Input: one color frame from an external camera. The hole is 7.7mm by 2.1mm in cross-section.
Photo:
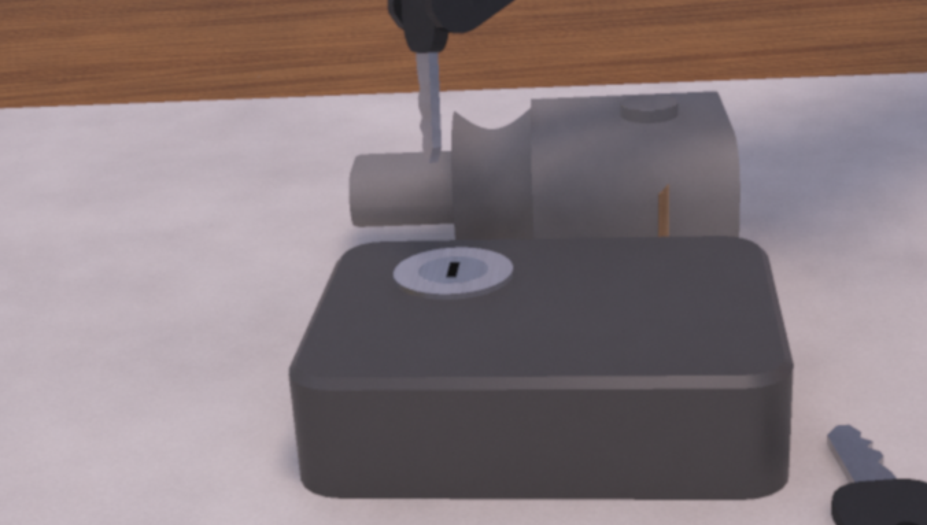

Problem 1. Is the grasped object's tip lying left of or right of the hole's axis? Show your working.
Tip at (431, 162), hole at (453, 269)
Gap along the axis ≈ 21.0 mm
Pushed straight in, it lands at (438, 266)
Its miss has a component of 14.5 px left
Scale that way ≈ 5.23 px/mm
Offset = 14.5 / 5.23 = 2.8 mm
=> left
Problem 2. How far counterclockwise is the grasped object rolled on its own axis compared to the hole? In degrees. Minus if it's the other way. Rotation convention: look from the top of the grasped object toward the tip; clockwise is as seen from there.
26
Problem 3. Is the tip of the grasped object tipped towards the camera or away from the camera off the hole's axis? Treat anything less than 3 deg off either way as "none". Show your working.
If it were straight, the grasped object would be seen about 72° from end-on
It's seen about 84° from end-on
Its top leans 84 - 72 = 12° away from the camera, so its tip points towards the camera
=> towards
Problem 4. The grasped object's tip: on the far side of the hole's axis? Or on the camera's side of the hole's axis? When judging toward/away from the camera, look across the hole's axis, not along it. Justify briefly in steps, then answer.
Tip at (431, 162), hole at (453, 269)
Gap along the axis ≈ 21.0 mm
Pushed straight in, it lands at (438, 266)
Its miss has a component of 4.6 px away from the camera
Scale that way ≈ 1.99 px/mm
Offset = 4.6 / 1.99 = 2.3 mm
=> far side
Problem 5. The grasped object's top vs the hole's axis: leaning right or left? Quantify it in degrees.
right, 1 deg
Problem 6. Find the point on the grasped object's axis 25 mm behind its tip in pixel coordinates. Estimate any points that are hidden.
(425, 25)
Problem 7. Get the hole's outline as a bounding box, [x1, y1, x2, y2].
[445, 262, 460, 277]
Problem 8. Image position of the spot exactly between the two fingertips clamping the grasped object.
(414, 20)
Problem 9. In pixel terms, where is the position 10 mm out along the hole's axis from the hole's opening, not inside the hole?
(450, 220)
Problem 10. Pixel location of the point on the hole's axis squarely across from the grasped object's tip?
(446, 165)
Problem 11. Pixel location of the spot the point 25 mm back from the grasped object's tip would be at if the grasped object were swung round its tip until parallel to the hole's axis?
(422, 29)
